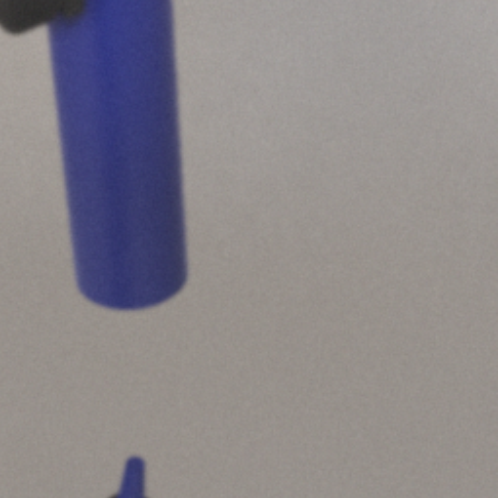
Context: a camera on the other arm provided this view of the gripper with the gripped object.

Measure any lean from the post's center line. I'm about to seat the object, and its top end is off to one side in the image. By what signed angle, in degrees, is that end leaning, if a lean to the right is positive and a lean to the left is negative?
-8°
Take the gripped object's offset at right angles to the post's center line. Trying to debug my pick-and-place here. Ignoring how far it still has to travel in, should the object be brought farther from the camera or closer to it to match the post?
Closer
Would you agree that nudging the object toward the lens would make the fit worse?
No
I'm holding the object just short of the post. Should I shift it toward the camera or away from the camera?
I should shift it toward the camera.
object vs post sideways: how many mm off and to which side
2.1 mm, left
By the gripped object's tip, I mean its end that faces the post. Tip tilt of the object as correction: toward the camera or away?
As correction, the tip should be tilted 8° away from the camera.
